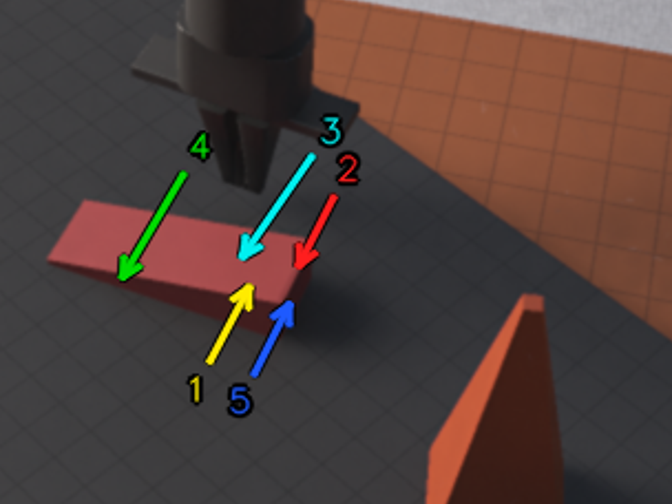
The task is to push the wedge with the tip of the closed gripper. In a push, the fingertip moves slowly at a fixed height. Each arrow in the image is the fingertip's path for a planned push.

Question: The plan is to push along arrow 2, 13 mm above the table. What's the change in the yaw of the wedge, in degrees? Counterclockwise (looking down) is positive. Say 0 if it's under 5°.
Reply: -9
